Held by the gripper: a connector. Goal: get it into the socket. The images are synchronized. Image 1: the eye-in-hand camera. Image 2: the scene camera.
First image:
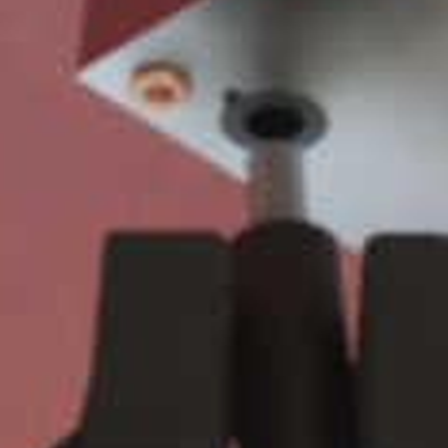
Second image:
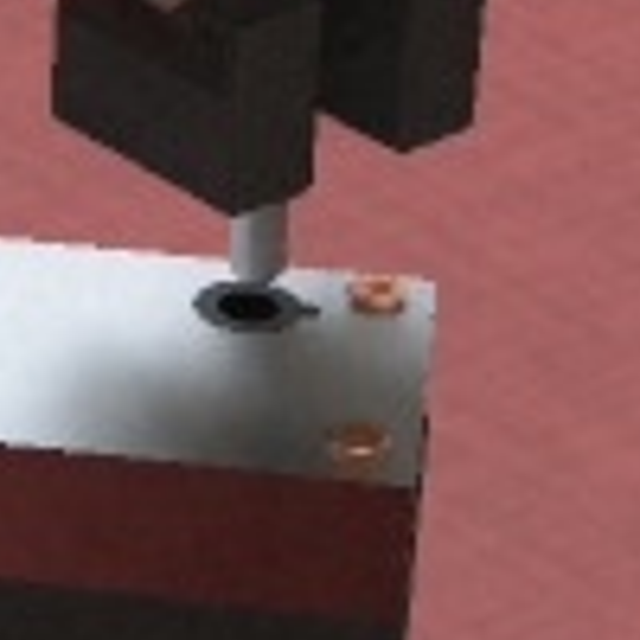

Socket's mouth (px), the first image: [274, 123]
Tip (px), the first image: [273, 152]
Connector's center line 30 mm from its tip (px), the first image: [297, 441]
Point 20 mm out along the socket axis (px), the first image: [269, 302]
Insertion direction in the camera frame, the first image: [0.01, -0.82, 0.58]
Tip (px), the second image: [257, 273]
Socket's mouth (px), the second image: [248, 307]
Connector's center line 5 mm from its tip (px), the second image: [258, 229]
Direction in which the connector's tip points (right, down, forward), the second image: [0.09, 0.85, 0.52]
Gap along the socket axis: 4 mm
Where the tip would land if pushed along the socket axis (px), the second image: [254, 311]
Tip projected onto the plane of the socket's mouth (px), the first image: [274, 117]
